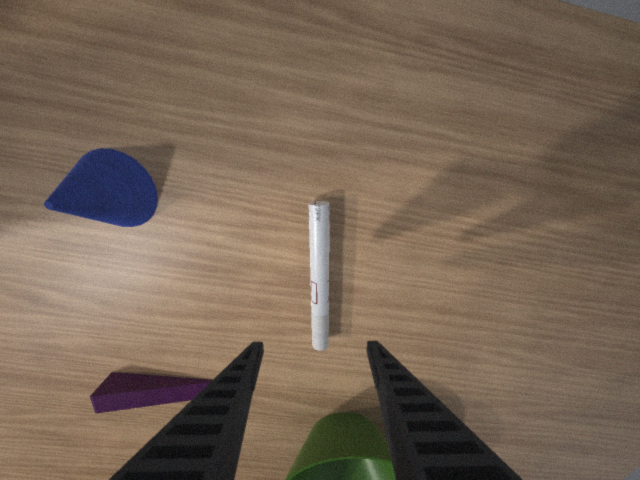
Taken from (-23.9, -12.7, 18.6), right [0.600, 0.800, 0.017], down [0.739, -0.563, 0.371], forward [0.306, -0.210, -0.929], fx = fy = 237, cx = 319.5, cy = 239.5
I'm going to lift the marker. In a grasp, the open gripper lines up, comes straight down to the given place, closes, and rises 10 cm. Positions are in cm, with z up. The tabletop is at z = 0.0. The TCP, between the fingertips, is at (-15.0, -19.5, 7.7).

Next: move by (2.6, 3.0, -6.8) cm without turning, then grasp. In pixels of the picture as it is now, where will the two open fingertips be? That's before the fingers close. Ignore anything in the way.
(325, 286) and (395, 286)

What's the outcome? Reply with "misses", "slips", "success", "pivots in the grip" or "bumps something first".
bumps something first

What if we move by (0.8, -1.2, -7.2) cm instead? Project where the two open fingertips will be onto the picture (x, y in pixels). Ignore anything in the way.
(275, 295) and (343, 294)

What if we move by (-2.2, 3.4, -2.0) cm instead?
(287, 274) and (387, 274)
